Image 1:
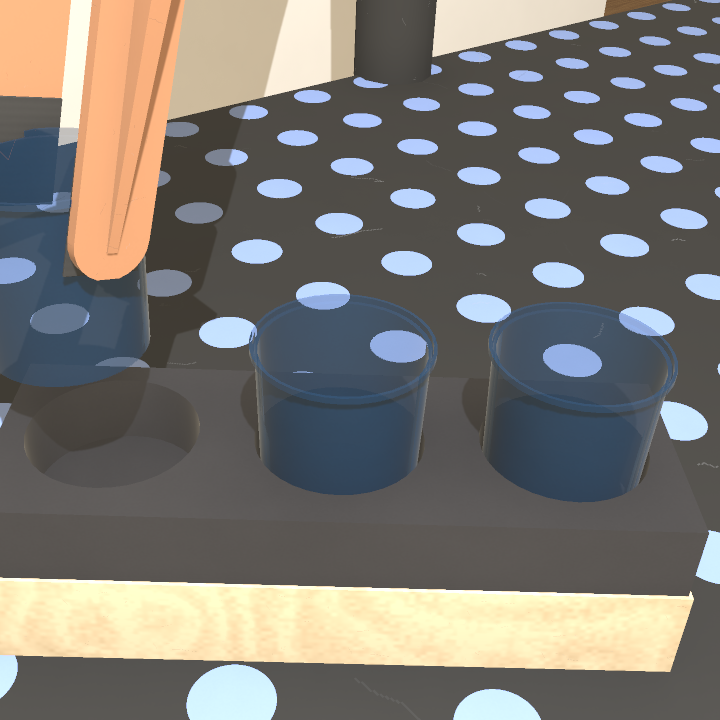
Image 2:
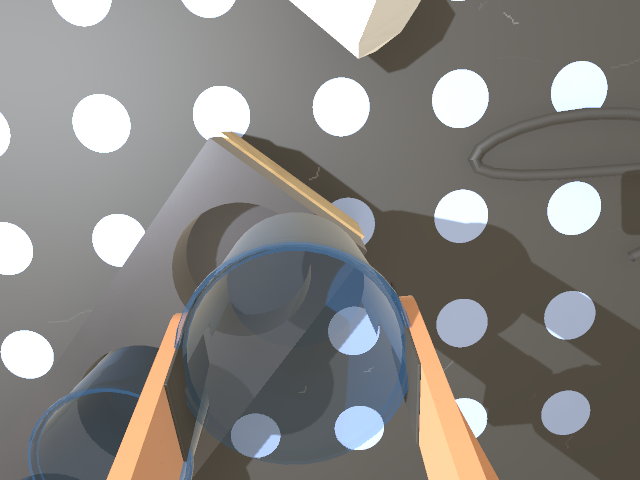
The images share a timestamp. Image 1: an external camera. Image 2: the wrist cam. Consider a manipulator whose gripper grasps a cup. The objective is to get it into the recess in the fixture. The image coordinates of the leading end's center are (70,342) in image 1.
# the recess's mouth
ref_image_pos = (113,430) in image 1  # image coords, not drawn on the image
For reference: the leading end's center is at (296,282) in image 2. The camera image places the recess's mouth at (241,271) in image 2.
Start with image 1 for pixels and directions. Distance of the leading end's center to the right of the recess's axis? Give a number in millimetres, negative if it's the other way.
-9.3
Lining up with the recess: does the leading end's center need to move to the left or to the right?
Right
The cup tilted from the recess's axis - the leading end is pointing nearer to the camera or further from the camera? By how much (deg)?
1 degree nearer
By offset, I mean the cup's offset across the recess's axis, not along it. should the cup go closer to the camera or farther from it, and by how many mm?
closer to the camera, 19.6 mm
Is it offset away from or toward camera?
Away
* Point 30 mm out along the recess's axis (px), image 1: (103,351)
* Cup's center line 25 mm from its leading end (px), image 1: (59,272)
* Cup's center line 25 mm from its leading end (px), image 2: (295,307)
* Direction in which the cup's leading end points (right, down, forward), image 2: [-0.04, -0.22, 0.98]
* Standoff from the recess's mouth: 22.0 mm
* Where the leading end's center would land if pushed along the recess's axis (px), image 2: (297,265)
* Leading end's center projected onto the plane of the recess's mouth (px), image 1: (78,398)
